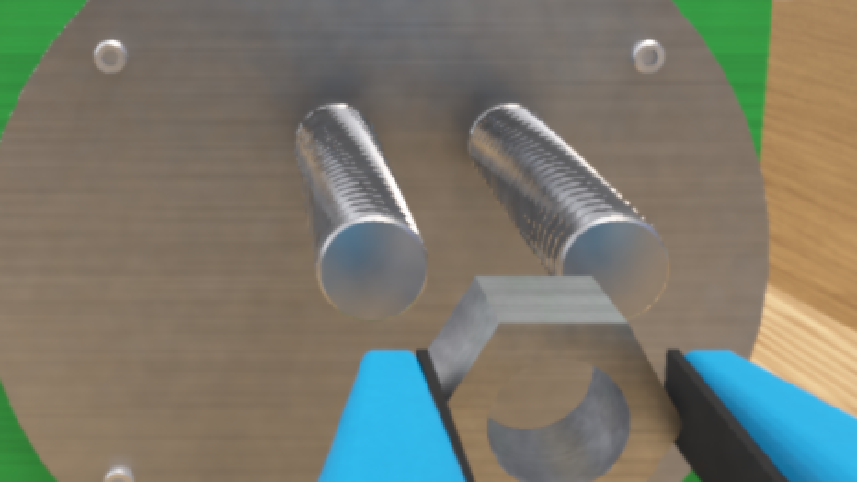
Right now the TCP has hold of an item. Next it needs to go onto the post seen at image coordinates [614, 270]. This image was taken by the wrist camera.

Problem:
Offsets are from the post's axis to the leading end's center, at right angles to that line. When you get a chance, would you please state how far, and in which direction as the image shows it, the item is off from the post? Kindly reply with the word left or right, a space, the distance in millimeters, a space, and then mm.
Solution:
left 10.6 mm
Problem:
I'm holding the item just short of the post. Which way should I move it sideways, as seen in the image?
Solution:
Right.
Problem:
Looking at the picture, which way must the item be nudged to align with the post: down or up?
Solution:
Up
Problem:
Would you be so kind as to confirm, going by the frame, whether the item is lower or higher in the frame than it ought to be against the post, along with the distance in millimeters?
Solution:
Lower, 6.8 mm
